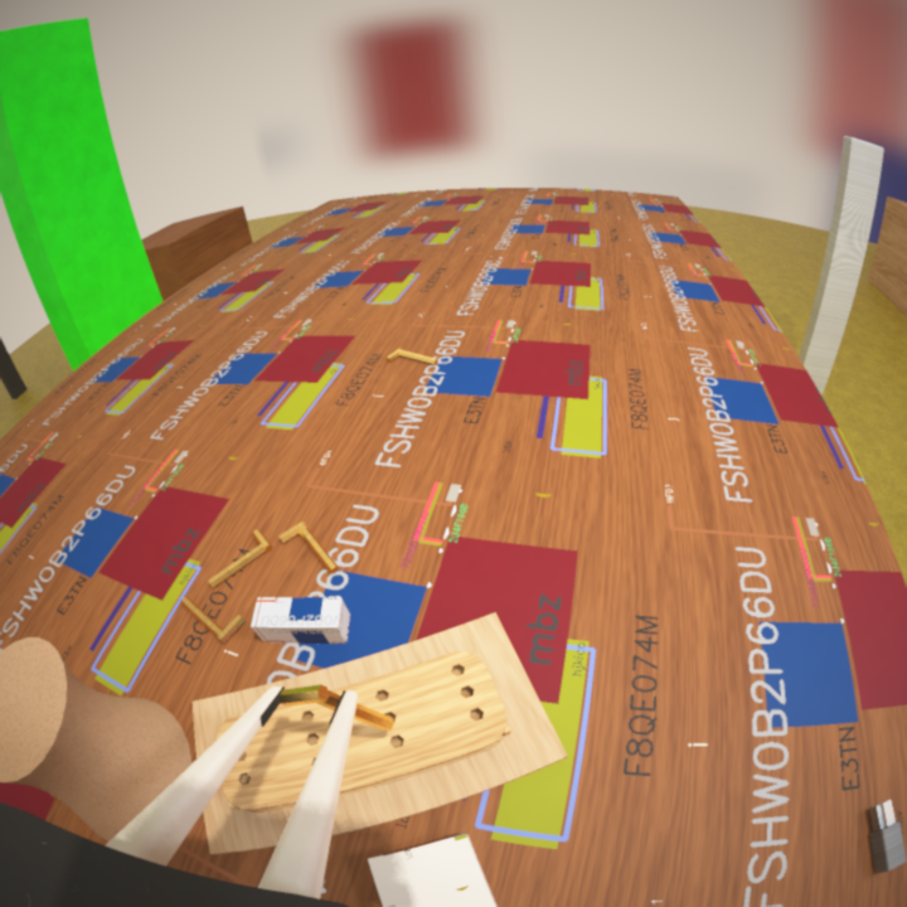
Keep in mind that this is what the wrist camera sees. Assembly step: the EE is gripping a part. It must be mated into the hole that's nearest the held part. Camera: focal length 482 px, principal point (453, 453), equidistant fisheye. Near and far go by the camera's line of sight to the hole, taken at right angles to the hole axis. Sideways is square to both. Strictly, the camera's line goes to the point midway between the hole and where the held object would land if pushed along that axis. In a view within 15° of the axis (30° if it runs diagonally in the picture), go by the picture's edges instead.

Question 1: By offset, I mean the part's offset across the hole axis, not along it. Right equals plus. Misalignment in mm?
1.9 mm

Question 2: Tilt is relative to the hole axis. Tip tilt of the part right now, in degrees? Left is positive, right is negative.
-19°

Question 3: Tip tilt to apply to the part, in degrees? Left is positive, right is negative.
+19°

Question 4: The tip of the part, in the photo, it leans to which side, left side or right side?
right

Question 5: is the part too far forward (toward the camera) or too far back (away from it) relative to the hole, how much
too far back, 2.2 mm

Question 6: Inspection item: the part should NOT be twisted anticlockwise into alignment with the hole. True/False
False

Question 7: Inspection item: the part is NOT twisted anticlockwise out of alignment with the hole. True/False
True

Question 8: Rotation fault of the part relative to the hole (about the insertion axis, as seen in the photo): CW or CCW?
CW
